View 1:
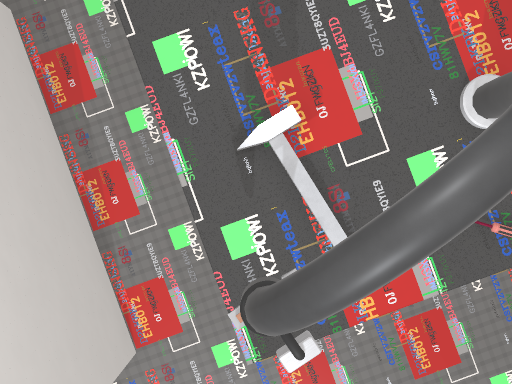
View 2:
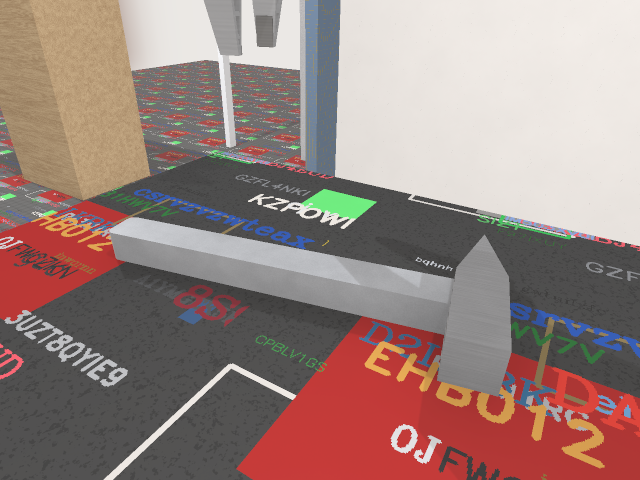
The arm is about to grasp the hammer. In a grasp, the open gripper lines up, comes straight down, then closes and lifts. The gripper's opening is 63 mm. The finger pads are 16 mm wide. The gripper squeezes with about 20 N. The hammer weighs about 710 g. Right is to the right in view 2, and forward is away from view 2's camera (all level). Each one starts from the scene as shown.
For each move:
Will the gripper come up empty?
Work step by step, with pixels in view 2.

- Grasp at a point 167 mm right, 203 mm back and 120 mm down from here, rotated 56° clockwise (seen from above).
Open fingertips: (451, 321) and (542, 303)
Their height above the table: 9 mm
Way in: a finger hits the hammer at (462, 302).
Answer: Yes.

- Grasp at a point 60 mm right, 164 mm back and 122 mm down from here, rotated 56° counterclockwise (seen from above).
Open fingertips: (289, 256) and (348, 297)
Their height above the table: 7 mm
Way in: a finger hits the hammer at (342, 281).
Answer: Yes.
